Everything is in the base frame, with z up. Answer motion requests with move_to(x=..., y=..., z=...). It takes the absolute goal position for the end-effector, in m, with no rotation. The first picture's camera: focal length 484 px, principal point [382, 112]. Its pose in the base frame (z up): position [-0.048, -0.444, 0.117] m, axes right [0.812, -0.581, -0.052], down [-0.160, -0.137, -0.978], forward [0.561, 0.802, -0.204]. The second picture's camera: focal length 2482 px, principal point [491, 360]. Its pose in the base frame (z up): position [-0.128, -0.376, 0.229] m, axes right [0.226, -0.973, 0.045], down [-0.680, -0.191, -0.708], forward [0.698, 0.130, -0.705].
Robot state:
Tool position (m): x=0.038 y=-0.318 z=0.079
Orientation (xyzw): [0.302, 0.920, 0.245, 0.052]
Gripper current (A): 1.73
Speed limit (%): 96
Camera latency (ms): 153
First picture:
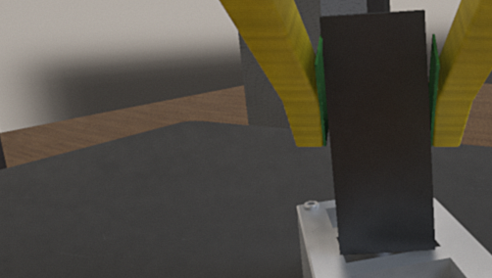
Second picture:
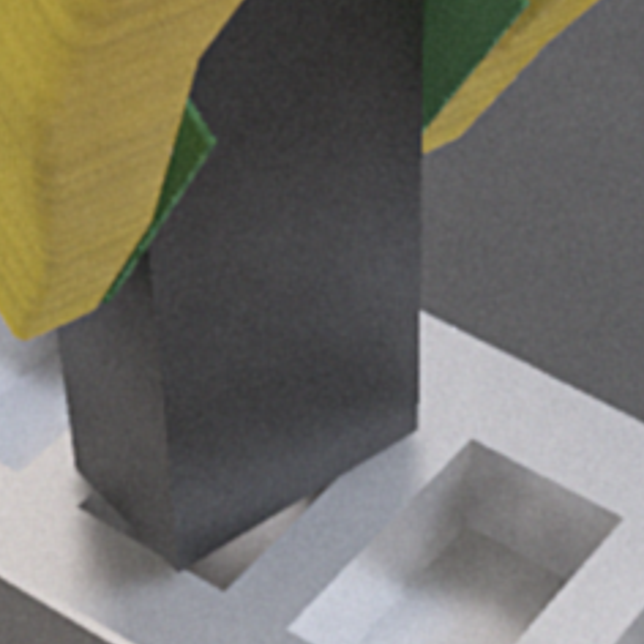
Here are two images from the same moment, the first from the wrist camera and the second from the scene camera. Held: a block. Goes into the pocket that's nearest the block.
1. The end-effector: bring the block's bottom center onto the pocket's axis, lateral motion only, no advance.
move_to(x=0.038, y=-0.318, z=0.079)
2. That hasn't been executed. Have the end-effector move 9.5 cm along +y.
move_to(x=0.038, y=-0.223, z=0.079)
